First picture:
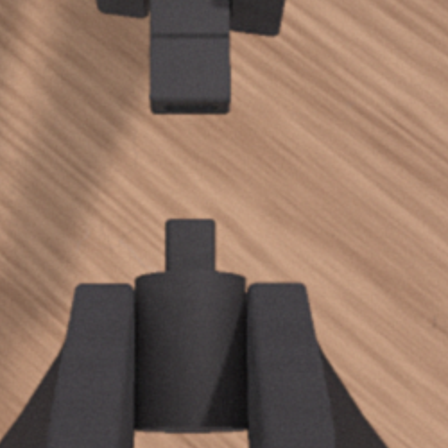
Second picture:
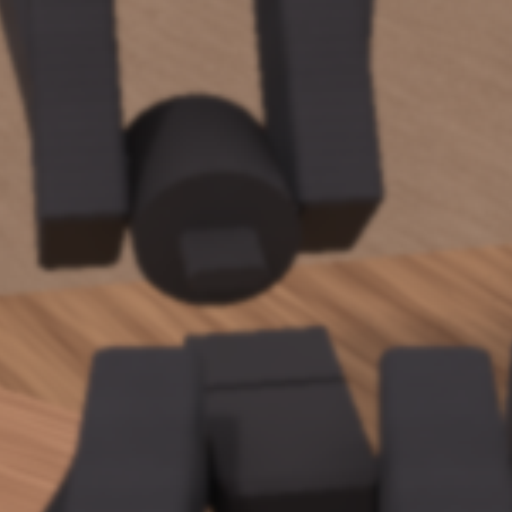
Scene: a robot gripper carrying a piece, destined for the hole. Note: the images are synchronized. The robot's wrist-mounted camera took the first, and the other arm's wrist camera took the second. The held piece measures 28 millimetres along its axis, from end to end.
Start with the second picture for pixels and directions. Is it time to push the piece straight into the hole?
Yes. It's lined up and straight, so slide it straight in.
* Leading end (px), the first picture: (190, 220)
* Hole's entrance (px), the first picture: (190, 107)
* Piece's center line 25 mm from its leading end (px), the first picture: (191, 404)
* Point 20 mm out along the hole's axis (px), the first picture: (190, 246)
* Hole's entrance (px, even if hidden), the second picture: (255, 365)
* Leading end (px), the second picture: (229, 278)
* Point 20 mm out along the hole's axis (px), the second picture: (223, 261)
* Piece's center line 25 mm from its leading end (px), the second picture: (196, 169)
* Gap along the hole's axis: 16.4 mm
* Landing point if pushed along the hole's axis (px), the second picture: (255, 365)
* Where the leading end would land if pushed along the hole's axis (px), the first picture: (190, 107)
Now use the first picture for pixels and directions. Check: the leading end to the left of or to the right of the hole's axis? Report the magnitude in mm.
0.0 mm
